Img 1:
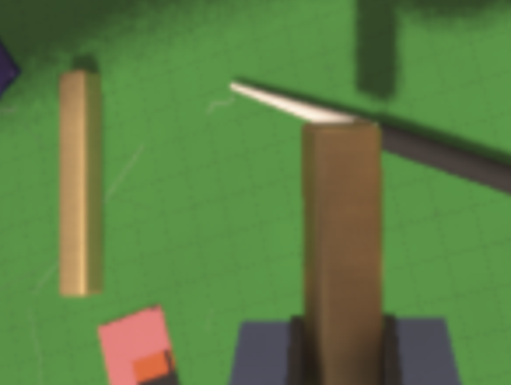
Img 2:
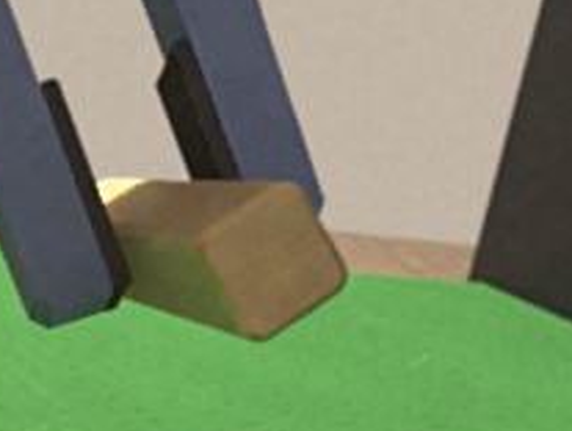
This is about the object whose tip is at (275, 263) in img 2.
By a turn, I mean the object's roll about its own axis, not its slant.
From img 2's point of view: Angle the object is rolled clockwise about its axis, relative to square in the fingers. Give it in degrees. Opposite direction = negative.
-15
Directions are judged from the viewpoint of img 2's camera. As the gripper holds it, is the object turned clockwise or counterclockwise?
Counterclockwise
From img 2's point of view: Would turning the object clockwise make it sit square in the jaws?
Yes
